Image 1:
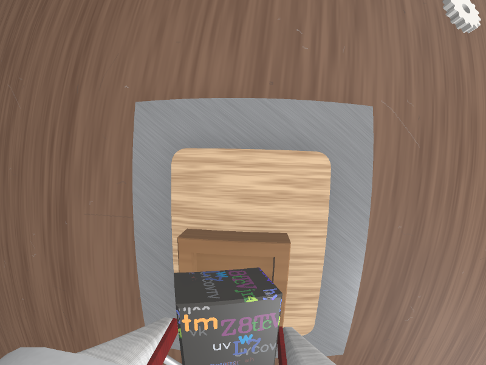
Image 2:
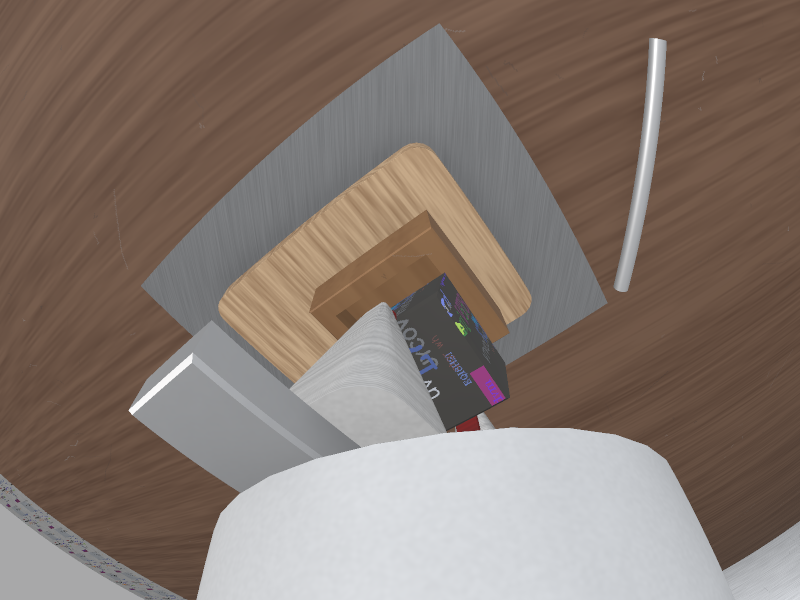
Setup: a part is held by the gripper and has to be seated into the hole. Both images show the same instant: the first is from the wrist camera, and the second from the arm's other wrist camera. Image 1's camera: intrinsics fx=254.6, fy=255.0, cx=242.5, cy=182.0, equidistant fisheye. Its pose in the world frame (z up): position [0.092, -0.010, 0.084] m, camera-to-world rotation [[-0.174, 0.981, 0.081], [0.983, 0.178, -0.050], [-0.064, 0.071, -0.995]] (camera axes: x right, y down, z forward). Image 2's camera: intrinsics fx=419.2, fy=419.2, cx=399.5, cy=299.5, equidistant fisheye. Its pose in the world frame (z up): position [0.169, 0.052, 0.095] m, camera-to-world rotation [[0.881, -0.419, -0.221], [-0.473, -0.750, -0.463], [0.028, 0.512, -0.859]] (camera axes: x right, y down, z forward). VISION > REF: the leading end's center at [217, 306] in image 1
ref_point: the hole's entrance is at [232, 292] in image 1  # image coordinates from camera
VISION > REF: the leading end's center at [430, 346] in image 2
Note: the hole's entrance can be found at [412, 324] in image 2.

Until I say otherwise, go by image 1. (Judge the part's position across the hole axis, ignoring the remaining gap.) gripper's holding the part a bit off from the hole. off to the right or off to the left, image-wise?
to the left

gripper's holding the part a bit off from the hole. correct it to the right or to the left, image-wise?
to the right

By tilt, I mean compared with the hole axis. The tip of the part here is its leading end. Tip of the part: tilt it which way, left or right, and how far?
19.0° to the right

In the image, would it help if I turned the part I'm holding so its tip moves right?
Yes

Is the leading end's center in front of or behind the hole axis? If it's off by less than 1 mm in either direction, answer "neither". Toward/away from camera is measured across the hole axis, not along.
behind

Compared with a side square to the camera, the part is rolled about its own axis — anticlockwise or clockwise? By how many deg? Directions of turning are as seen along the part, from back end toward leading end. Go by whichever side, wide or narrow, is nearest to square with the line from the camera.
clockwise, 15.9°
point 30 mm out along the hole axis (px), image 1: [221, 339]
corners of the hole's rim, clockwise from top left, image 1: [191, 252], [275, 257], [269, 325], [194, 320]
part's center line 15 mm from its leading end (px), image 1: [226, 329]
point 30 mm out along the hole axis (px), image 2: [419, 395]
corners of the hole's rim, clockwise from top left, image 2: [335, 315], [426, 254], [485, 331], [401, 381]
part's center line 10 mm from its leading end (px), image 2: [426, 360]
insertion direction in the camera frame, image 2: [-0.03, -0.51, 0.86]
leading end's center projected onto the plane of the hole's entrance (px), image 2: [427, 330]
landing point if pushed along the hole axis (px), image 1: [220, 296]
